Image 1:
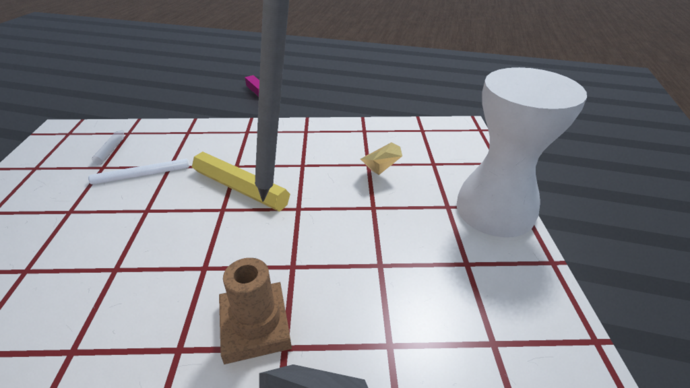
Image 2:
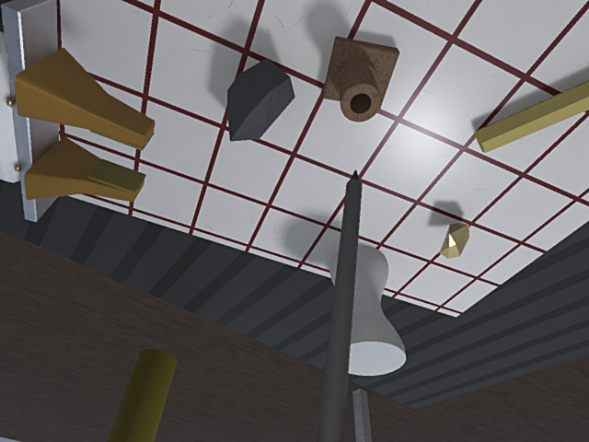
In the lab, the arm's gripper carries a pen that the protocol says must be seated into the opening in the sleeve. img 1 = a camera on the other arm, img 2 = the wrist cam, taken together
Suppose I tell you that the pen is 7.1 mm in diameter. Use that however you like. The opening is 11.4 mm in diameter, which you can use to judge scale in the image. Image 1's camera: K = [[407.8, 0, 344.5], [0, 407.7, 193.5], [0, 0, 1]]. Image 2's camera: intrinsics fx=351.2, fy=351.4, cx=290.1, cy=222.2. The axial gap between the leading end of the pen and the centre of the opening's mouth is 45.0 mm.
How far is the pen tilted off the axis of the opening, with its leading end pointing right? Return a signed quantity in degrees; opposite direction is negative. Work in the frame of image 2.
9
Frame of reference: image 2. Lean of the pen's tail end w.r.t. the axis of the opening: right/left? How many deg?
9° left
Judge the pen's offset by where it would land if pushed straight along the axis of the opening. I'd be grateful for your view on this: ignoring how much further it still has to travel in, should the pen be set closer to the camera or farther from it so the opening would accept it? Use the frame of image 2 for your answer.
closer
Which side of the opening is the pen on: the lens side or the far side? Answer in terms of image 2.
the far side
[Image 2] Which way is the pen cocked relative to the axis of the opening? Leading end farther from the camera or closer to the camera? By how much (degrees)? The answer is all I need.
6° closer
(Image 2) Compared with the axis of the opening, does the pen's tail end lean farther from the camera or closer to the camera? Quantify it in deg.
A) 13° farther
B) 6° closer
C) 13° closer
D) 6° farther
D
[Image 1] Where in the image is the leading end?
(262, 201)
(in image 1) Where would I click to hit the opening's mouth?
(245, 273)
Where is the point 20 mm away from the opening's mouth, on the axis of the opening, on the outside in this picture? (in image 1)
(239, 244)
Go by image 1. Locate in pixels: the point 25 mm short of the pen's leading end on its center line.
(266, 152)
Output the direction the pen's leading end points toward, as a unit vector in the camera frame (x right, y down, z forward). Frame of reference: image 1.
[-0.18, 0.72, 0.67]
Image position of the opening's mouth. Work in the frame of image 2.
(360, 103)
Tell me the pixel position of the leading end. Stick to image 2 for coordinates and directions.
(355, 170)
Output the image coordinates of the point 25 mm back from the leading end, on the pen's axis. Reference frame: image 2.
(351, 209)
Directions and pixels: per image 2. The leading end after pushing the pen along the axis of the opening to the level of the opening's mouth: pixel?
(349, 125)
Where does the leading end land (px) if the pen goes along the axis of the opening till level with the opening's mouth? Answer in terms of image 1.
(274, 272)
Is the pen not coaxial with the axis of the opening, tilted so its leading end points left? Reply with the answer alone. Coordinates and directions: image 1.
Yes
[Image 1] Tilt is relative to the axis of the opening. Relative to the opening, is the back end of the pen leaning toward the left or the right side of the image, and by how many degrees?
Toward the right side, 9 degrees
